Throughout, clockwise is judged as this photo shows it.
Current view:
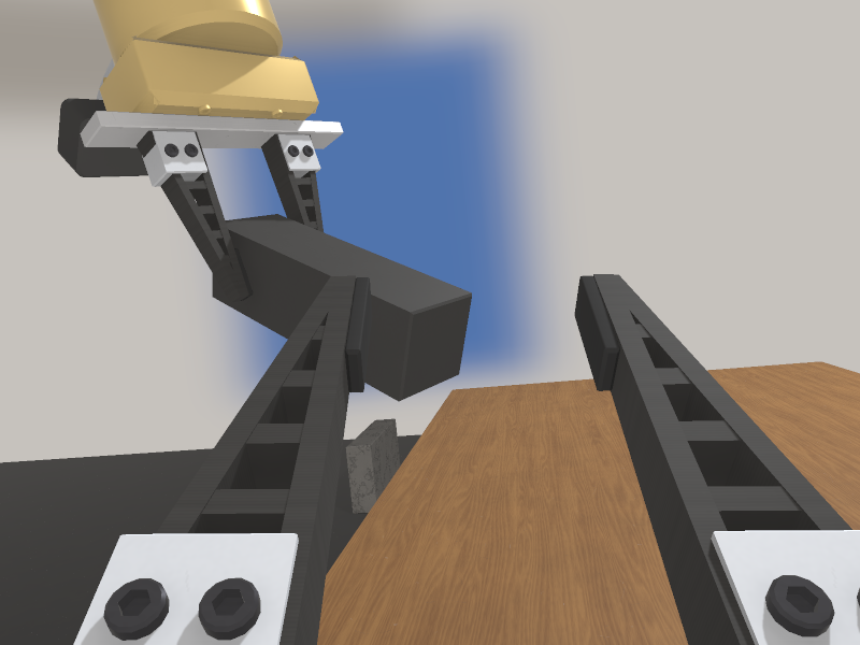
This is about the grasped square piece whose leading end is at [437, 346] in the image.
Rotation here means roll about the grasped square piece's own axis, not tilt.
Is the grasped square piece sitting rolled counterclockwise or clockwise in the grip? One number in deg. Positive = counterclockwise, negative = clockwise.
2
